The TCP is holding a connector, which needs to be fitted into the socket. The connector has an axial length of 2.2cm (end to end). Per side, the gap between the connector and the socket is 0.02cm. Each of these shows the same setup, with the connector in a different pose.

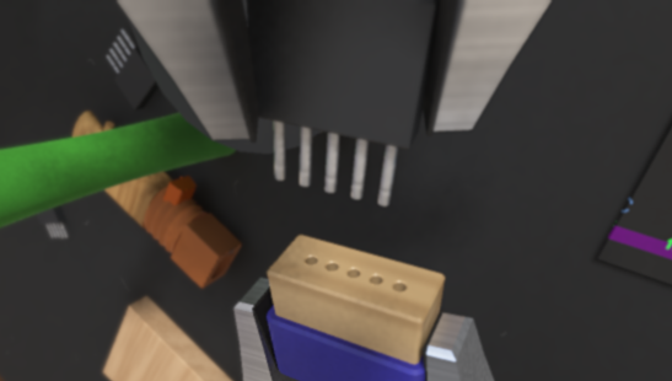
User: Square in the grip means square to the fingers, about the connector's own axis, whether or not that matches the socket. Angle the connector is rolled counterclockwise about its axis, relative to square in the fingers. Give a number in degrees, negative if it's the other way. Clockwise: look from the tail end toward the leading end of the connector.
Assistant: -20.4

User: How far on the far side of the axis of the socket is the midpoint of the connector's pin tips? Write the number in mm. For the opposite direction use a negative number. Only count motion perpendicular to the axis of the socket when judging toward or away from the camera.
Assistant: 1

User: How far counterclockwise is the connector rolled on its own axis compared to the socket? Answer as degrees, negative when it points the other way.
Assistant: 6.3

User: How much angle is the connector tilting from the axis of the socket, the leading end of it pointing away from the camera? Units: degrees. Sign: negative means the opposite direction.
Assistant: -1.8

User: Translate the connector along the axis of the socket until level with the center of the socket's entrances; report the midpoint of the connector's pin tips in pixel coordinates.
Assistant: (335, 266)

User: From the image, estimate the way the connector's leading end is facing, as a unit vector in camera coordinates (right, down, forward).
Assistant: [-0.05, 0.73, 0.68]

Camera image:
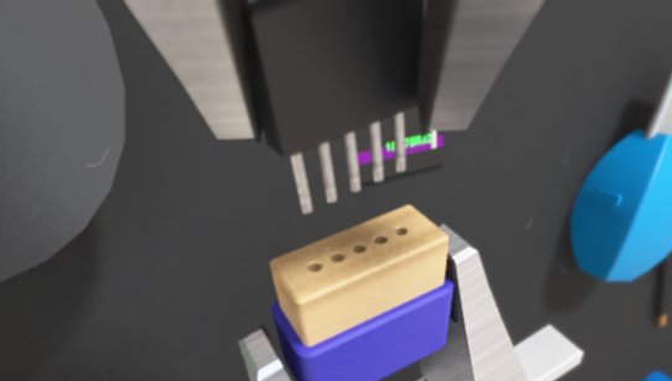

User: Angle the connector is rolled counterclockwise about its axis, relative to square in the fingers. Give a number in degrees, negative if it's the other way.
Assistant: 30.5

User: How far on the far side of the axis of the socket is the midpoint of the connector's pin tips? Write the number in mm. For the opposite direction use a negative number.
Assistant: 0

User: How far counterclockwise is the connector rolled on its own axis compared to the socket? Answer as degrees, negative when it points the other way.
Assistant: 2.8

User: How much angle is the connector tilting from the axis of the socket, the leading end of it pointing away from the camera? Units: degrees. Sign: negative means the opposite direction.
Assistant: -2.4

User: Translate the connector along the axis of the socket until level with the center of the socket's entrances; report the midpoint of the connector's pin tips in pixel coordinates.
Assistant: (359, 248)

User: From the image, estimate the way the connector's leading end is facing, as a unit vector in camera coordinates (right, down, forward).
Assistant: [0.15, 0.73, 0.67]

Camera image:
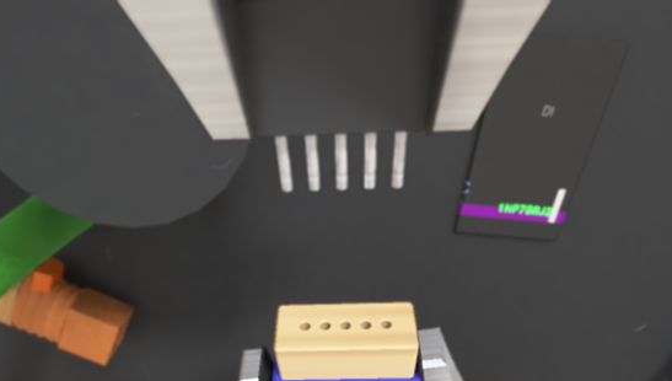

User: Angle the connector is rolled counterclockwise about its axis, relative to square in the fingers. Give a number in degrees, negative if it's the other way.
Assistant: 0.0

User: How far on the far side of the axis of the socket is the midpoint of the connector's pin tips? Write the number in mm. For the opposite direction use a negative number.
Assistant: 0

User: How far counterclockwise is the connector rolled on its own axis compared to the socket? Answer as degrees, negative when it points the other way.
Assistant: 0.0

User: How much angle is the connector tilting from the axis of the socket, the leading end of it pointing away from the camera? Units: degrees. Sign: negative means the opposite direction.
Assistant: 0.0

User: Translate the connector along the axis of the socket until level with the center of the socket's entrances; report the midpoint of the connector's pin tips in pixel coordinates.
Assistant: (345, 324)

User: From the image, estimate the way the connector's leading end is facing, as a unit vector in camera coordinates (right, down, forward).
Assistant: [0.05, 0.68, 0.74]

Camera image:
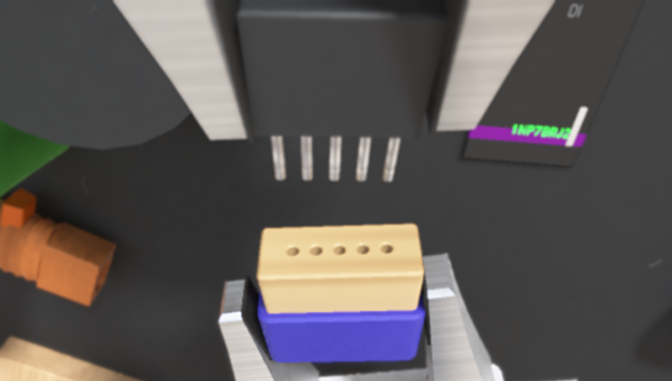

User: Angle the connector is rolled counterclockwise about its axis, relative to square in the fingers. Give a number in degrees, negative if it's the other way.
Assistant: -0.2

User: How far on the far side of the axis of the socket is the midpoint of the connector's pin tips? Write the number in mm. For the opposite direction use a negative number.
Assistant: 2

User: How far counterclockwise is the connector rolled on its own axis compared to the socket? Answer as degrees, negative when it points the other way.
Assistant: 0.0

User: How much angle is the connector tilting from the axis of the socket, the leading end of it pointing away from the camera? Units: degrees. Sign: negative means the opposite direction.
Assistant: 5.7

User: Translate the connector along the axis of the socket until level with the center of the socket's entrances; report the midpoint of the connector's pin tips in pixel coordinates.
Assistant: (336, 239)

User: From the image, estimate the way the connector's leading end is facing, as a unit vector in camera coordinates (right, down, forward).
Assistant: [-0.02, 0.50, 0.86]

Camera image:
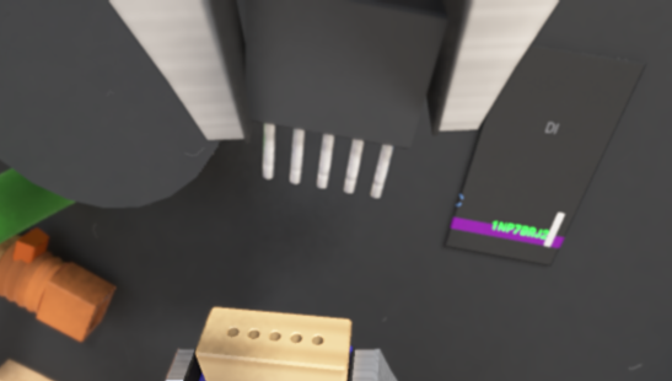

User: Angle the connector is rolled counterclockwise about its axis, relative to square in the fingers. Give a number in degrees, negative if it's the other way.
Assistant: -6.7

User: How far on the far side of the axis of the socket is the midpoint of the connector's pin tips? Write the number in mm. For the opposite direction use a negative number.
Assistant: 4

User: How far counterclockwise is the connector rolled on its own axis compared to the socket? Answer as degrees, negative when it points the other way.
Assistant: 0.0

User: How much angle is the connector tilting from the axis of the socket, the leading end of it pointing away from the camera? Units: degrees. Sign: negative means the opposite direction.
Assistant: 2.3

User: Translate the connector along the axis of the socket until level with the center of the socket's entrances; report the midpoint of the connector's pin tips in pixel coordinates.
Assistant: (324, 312)

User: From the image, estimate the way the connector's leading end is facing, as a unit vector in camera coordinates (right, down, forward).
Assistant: [-0.12, 0.65, 0.75]
